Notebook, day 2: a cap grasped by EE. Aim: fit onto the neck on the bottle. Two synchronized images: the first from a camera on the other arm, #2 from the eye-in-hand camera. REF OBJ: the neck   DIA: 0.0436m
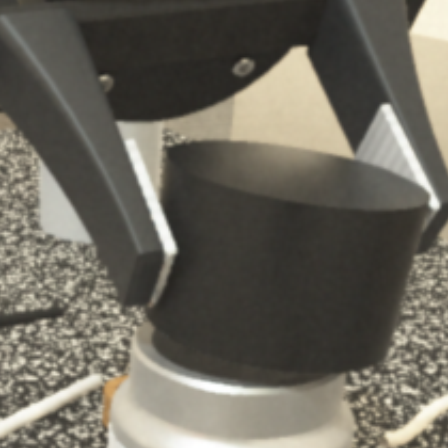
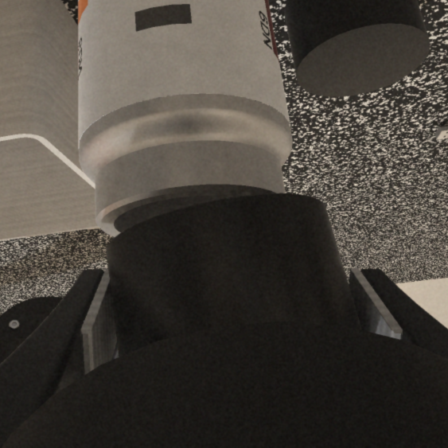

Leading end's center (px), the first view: [264, 324]
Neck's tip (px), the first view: [239, 343]
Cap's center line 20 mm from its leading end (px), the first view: [285, 226]
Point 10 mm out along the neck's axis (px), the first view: [245, 295]
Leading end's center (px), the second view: [216, 233]
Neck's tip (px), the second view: [192, 220]
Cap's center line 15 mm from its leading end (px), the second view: [230, 299]
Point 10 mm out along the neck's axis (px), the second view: [196, 264]
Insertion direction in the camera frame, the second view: [-0.09, -0.92, 0.37]
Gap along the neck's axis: 3 mm
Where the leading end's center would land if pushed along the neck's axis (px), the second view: [215, 218]
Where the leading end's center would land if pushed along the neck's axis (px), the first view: [262, 340]

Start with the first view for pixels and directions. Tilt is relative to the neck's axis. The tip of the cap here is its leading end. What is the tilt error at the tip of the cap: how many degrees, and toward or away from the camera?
3° toward the camera

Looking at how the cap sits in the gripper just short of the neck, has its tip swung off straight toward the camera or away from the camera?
Its tip has swung 3° toward the camera.

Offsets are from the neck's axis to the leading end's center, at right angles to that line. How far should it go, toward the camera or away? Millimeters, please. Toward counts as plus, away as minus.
+3 mm

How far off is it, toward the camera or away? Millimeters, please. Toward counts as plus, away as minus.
-3 mm

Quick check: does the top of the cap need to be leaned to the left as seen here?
Yes.

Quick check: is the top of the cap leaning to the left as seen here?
No.

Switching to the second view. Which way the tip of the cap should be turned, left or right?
It should be turned to the right.

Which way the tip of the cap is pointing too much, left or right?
It points too much to the left.

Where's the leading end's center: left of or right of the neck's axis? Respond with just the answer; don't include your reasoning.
Right

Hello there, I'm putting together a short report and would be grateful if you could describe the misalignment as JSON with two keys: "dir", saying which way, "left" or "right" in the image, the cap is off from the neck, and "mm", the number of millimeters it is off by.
{"dir": "right", "mm": 5}

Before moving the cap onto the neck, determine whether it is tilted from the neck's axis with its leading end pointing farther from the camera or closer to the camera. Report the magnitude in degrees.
0°
